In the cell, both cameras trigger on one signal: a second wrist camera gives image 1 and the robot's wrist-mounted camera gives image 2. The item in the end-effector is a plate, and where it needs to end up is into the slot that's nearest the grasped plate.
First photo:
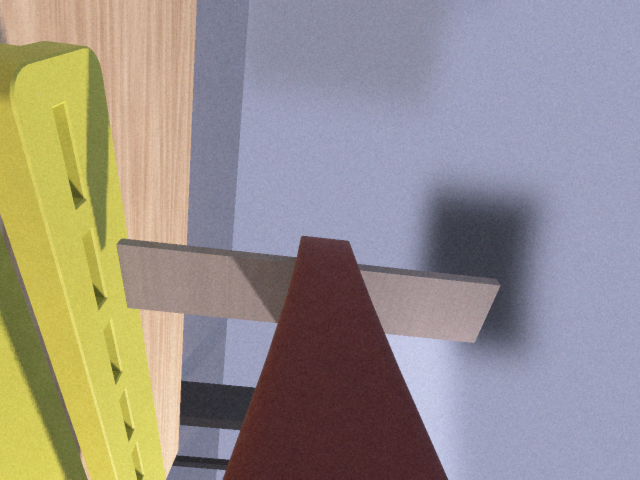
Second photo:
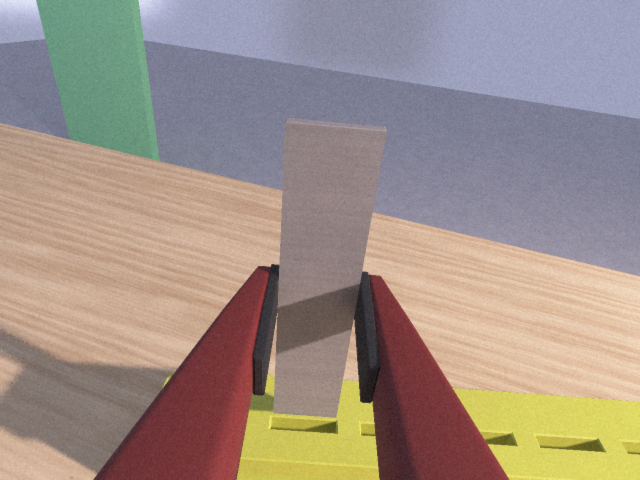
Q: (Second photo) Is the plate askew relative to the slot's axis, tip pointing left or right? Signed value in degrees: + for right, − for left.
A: 0
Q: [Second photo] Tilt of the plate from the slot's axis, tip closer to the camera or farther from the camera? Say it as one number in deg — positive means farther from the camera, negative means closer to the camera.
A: 0
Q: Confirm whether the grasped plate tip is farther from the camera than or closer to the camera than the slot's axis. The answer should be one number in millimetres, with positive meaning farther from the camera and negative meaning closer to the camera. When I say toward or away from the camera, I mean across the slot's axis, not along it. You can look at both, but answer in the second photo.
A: -0.5
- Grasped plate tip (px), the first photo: (123, 274)
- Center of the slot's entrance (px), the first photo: (95, 270)
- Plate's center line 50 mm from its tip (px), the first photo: (334, 296)
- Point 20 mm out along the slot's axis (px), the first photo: (181, 279)
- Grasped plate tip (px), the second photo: (305, 412)
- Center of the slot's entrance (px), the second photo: (303, 424)
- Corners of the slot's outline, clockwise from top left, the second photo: (271, 416), (336, 420), (336, 432), (270, 427)
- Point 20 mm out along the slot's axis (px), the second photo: (308, 381)
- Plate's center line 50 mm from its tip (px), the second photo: (319, 281)
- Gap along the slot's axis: 6.7 mm
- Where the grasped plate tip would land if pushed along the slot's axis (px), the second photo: (303, 425)
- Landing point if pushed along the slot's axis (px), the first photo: (94, 271)
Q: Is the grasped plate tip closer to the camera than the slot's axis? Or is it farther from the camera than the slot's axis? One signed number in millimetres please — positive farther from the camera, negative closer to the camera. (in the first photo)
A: -0.4
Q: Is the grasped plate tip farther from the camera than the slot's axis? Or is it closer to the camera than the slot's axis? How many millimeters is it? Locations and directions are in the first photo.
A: Closer, 0.4 mm
